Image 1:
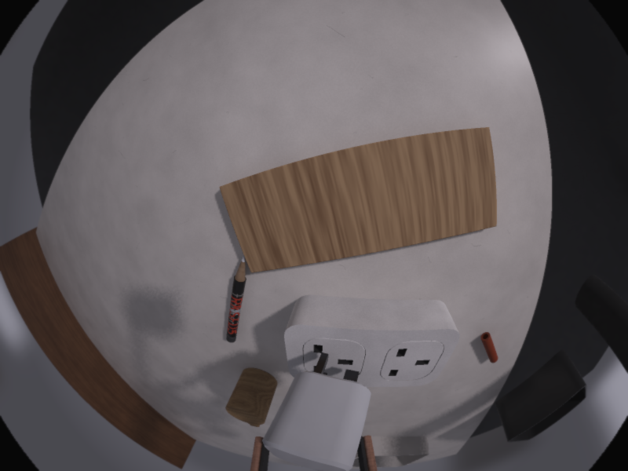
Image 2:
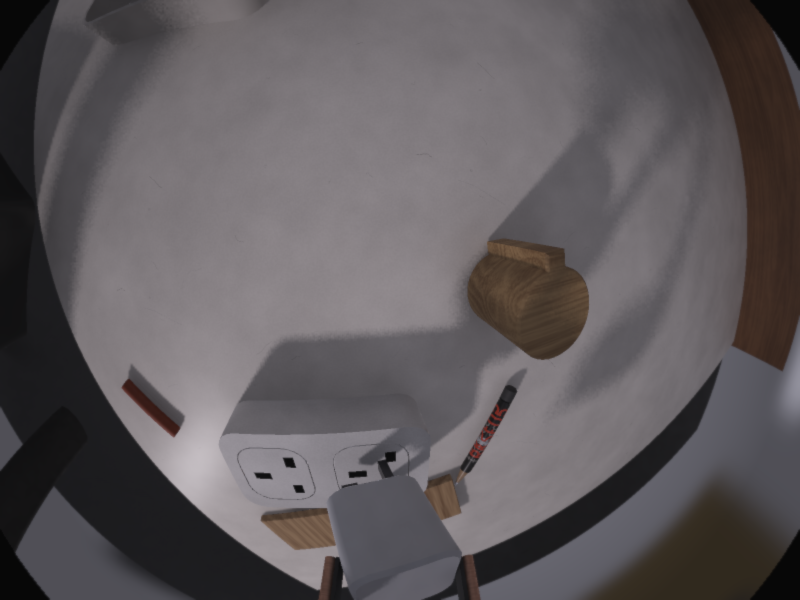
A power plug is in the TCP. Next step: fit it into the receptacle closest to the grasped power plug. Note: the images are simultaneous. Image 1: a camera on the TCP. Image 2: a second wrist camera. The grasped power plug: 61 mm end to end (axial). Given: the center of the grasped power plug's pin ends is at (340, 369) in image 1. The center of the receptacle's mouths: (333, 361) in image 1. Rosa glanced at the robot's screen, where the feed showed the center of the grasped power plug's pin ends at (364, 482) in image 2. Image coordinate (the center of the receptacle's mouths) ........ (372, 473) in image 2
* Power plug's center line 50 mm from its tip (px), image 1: (313, 445)
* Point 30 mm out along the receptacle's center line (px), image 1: (327, 403)
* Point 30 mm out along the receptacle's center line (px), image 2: (380, 521)
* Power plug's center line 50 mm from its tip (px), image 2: (399, 567)
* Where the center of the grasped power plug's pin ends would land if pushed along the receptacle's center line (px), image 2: (363, 474)
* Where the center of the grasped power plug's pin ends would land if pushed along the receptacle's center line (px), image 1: (340, 361)
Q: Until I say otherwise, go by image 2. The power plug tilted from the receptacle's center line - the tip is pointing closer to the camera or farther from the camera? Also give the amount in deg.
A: Farther, 3°
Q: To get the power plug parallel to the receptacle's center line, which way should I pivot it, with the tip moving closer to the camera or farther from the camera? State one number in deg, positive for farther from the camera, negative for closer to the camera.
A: -3
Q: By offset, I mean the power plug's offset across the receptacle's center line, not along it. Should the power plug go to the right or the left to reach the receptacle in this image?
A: The right
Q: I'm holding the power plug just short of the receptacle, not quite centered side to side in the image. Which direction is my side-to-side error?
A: Leftward.
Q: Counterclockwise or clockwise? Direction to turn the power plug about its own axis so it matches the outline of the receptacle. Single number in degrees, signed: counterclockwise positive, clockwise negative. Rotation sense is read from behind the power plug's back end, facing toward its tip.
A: 0
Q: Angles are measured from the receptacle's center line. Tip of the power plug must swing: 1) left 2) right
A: 2
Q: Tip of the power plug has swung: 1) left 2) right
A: 1
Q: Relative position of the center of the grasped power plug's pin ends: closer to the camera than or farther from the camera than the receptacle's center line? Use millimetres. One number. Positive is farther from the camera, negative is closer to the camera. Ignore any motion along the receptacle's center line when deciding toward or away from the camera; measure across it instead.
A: 0.3
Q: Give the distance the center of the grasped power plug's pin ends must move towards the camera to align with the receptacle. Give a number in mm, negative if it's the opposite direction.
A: 0.3
